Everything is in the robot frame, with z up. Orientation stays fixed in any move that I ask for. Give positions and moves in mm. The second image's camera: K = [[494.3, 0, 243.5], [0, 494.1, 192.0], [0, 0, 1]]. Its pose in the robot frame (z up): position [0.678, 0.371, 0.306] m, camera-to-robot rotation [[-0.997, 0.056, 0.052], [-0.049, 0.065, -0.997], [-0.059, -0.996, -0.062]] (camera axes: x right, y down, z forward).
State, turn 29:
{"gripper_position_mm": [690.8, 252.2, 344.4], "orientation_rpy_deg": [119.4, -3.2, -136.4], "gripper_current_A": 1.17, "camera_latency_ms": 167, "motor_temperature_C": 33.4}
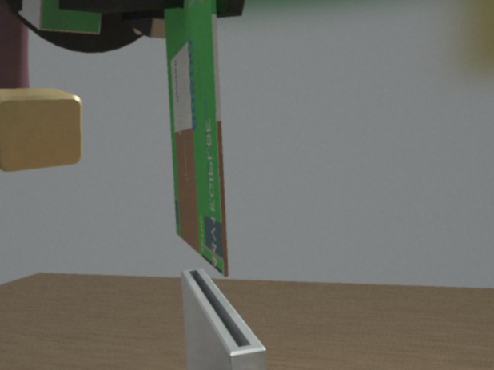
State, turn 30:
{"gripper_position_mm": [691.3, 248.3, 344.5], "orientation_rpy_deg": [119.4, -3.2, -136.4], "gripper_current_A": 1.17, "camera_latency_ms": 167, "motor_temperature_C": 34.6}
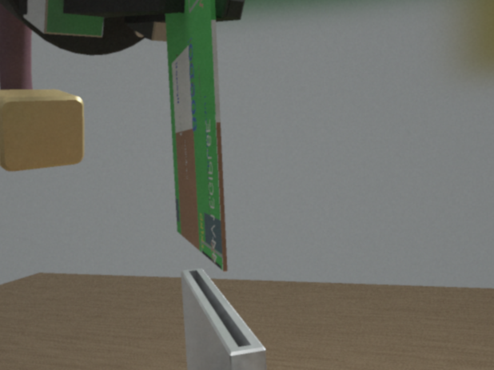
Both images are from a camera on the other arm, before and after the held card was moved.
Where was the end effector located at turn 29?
[690.8, 252.2, 344.4]

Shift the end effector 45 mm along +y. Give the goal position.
[691.3, 293.3, 344.5]

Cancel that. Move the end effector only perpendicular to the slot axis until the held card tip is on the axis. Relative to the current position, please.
[-5.3, 17.7, -0.5]
